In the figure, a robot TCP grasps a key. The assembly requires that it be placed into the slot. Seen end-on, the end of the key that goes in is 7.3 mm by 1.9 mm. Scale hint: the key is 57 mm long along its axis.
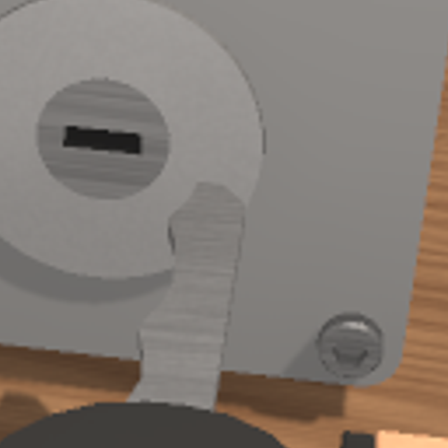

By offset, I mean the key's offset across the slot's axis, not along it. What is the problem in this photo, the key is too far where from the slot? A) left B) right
B
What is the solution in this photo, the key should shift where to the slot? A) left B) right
A
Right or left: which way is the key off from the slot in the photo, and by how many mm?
Right, 11.2 mm
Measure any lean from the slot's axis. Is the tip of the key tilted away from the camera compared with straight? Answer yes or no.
no
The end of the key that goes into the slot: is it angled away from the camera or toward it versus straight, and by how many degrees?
Toward the camera, 6°
